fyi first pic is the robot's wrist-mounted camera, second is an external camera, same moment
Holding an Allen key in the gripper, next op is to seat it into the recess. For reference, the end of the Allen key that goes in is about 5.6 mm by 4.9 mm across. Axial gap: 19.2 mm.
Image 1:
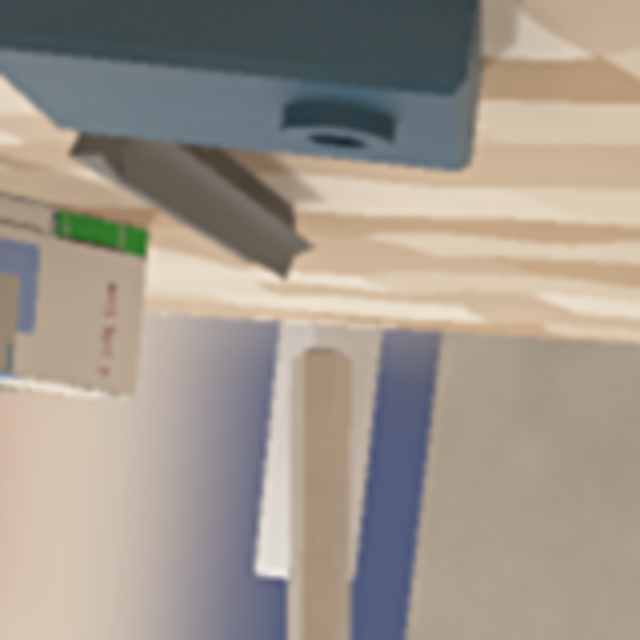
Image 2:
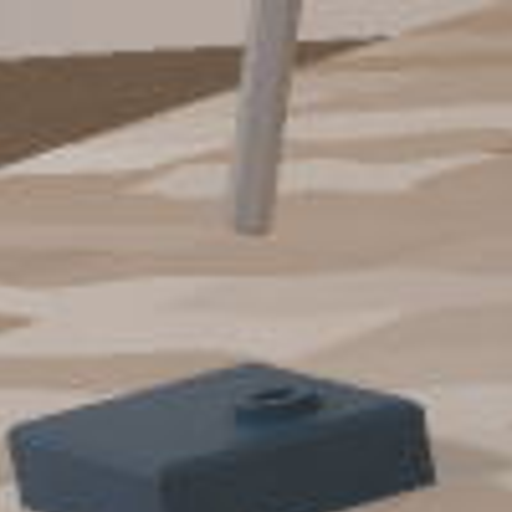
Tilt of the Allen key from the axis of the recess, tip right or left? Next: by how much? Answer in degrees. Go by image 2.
Left, 18.3°
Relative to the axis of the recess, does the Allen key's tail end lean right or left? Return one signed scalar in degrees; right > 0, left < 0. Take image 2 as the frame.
18.3
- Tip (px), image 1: (321, 357)
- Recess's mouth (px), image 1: (337, 141)
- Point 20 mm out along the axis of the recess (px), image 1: (313, 364)
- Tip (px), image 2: (246, 230)
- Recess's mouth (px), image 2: (273, 394)
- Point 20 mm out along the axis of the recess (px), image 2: (241, 223)
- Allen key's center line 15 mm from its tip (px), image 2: (263, 97)
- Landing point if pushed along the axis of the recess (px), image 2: (277, 395)
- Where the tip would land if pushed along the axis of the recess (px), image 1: (344, 141)
